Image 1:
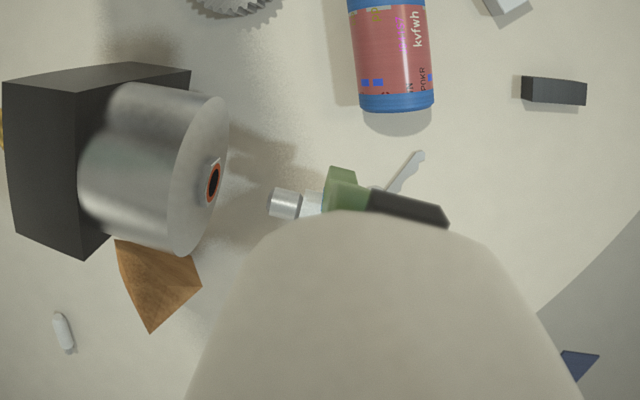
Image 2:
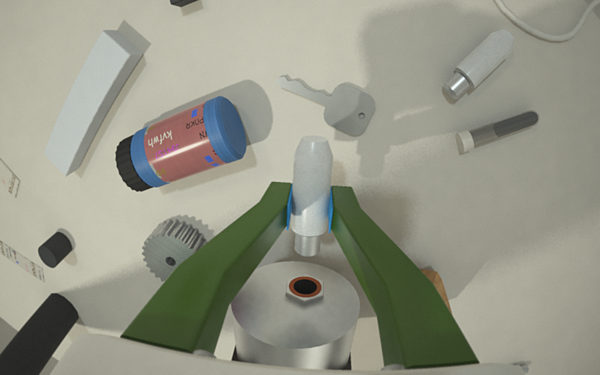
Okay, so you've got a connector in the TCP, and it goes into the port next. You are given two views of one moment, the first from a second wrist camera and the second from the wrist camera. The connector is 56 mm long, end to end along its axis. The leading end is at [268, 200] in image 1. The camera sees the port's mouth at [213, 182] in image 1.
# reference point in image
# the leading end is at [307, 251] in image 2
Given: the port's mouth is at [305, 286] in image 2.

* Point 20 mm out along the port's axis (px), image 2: [307, 256]
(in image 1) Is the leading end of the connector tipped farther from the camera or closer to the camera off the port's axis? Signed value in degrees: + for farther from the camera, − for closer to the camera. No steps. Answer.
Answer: 0
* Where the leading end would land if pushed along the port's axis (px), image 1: [210, 185]
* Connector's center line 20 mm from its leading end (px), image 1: [315, 211]
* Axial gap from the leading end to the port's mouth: 25.7 mm
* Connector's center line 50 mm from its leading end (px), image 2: [313, 151]
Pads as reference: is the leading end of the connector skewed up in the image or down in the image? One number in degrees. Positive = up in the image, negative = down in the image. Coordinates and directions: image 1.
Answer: 0
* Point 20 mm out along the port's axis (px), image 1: [257, 193]
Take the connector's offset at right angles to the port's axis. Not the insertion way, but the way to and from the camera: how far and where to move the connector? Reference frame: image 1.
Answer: 3.9 mm farther from the camera
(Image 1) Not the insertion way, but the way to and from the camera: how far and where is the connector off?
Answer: 3.9 mm too close to the camera
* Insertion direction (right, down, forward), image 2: [-0.05, 0.92, 0.40]
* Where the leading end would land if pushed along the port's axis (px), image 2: [304, 291]
